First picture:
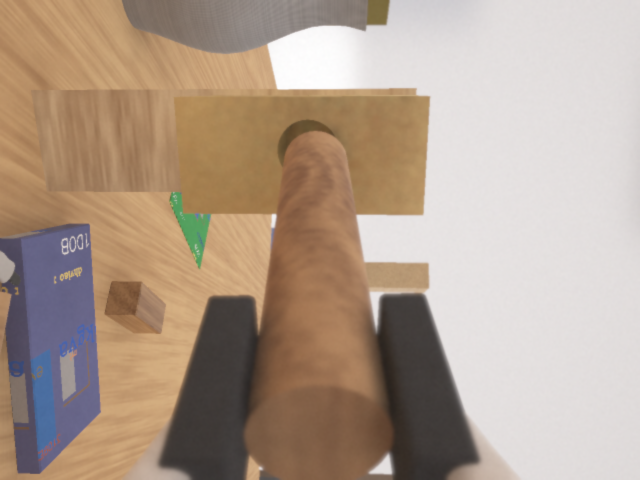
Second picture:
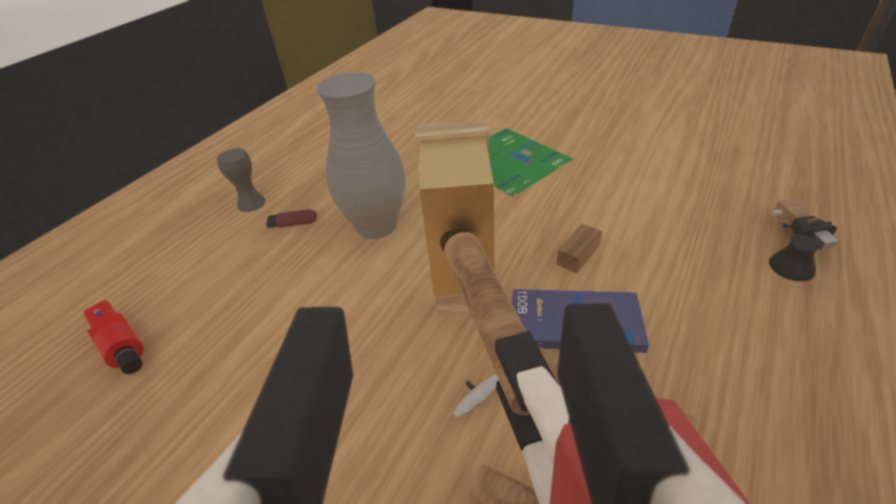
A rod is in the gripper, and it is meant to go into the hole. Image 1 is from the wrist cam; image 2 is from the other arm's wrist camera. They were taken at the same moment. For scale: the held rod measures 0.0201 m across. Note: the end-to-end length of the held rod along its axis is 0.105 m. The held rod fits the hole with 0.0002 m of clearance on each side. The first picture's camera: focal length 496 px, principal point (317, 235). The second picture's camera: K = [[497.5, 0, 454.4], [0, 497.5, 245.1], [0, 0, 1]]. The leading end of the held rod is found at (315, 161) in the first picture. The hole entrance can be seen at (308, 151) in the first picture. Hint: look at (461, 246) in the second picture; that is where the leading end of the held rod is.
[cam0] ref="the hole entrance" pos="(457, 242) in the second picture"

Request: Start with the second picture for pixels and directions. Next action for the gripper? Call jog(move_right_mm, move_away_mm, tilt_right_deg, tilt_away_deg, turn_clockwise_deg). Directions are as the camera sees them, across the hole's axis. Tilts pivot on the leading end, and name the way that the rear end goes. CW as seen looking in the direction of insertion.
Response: jog(-2.5, 2.9, -13, 3, 0)
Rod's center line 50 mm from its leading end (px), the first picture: (316, 238)
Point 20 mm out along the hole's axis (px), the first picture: (303, 158)
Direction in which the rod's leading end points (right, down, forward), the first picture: [-0.01, -0.48, 0.87]
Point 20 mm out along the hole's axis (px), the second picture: (458, 266)
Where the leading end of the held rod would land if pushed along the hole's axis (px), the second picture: (460, 238)
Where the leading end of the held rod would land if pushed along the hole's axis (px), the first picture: (316, 158)
